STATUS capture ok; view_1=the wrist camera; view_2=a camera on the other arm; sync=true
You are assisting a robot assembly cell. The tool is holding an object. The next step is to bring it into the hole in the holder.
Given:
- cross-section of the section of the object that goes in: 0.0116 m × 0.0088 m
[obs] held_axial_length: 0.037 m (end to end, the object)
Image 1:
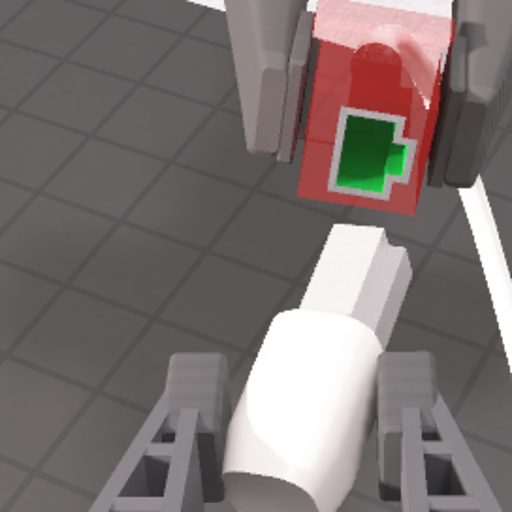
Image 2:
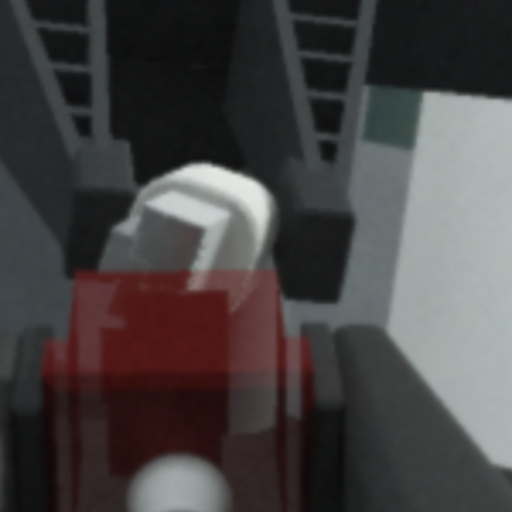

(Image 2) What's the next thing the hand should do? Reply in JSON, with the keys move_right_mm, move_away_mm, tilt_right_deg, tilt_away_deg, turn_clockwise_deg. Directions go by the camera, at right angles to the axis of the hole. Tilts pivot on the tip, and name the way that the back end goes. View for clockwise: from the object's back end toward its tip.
{"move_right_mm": 1.9, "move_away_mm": -0.3, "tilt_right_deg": -11, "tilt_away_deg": -15, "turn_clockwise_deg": 19}

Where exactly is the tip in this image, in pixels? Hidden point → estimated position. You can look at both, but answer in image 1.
(368, 255)

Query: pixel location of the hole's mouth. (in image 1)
(365, 154)

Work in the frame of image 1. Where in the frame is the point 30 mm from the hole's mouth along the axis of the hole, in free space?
(349, 291)

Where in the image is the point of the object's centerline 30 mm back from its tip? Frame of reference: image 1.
(293, 450)

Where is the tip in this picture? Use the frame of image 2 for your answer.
(156, 270)

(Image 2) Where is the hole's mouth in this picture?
(177, 364)

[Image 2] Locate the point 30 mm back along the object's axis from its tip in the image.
(209, 237)

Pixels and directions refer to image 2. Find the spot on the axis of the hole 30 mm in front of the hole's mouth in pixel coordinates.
(175, 237)

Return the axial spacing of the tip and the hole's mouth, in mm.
22.0 mm

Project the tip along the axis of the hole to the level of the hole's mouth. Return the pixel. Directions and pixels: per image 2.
(154, 368)

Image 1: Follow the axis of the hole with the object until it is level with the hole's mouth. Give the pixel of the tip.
(379, 158)
